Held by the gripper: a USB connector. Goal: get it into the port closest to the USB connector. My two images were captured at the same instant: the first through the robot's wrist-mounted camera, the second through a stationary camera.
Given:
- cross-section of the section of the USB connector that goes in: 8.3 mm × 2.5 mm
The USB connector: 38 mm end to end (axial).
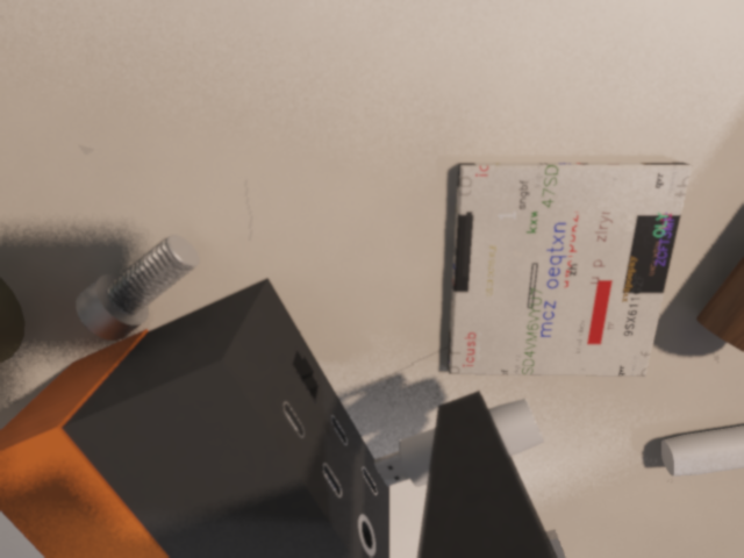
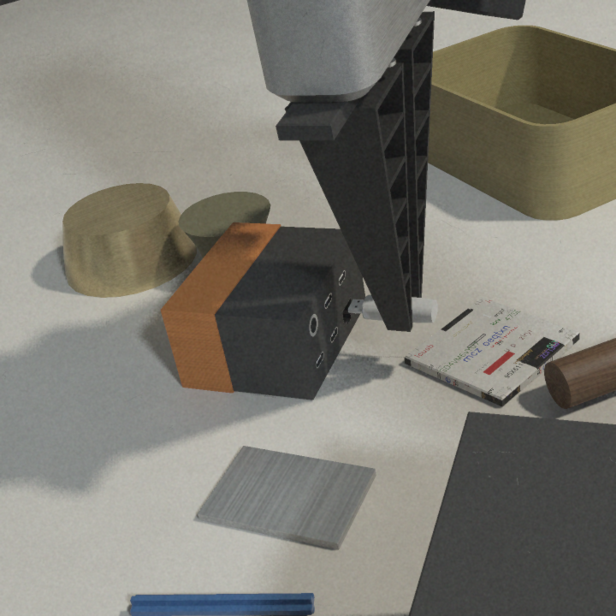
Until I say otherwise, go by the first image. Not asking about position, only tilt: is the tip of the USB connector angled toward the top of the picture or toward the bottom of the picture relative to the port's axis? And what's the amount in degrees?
0°

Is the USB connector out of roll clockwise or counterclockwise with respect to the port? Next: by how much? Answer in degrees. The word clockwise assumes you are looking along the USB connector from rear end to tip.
Counterclockwise, 4°

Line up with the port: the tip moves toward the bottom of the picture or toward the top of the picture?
Up

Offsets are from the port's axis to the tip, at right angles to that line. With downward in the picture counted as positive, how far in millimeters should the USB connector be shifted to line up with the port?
-2 mm

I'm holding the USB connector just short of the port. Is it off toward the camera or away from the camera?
It's off away from the camera.

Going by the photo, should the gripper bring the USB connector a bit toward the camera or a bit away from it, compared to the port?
A bit toward the camera, 2 mm.
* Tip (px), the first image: [380, 473]
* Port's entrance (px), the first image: [332, 480]
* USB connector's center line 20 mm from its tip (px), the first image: [460, 445]
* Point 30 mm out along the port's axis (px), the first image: [449, 438]
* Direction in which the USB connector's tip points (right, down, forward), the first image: [-0.90, 0.39, 0.20]
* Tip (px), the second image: [350, 305]
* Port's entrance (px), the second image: [328, 300]
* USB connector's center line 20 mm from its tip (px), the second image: [394, 308]
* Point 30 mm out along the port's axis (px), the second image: [393, 305]
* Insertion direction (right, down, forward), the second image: [-0.92, -0.07, 0.37]
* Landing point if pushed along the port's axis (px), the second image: [326, 304]
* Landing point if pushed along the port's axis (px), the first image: [337, 488]
